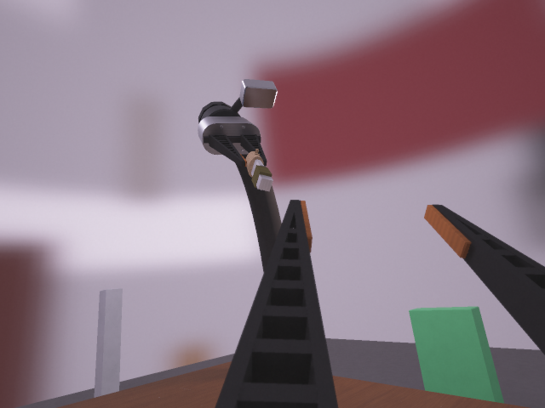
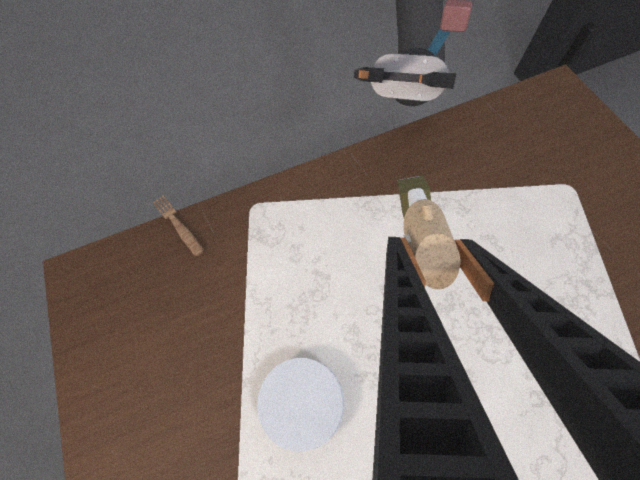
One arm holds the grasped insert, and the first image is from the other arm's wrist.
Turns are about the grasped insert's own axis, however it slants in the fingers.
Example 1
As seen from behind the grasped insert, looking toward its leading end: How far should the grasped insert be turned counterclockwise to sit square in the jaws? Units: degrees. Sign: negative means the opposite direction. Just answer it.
-15
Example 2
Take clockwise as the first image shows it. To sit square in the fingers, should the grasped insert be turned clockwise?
No
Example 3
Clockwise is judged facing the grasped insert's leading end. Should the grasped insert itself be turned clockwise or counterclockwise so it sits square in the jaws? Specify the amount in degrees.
Counterclockwise, 15°
